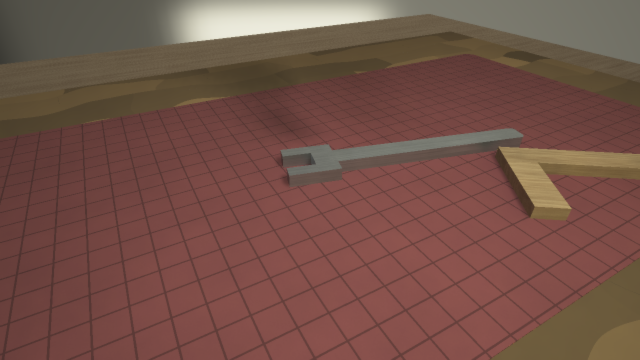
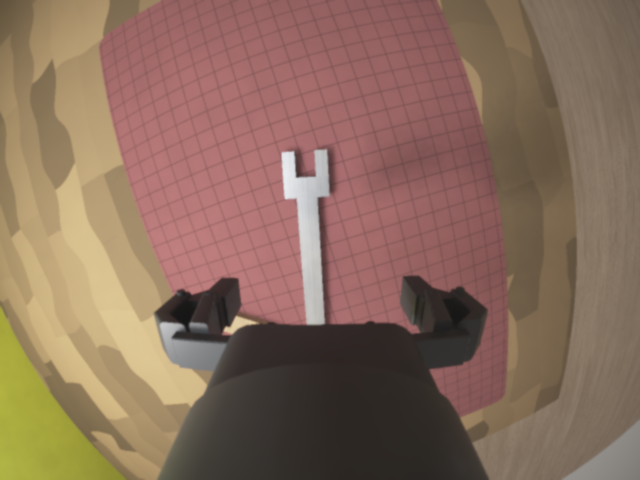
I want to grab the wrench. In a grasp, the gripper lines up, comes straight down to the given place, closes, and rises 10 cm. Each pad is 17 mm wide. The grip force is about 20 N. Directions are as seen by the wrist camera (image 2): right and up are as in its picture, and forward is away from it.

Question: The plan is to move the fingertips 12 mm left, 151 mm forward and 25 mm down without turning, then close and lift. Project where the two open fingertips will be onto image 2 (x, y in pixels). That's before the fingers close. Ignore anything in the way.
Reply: (267, 290) and (351, 289)

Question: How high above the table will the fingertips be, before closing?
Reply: 6 mm

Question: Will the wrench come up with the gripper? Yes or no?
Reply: Yes

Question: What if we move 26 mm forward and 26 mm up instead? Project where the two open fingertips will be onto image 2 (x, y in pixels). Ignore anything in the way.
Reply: (250, 244) and (390, 243)

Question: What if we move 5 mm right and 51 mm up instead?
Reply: (249, 200) and (410, 199)
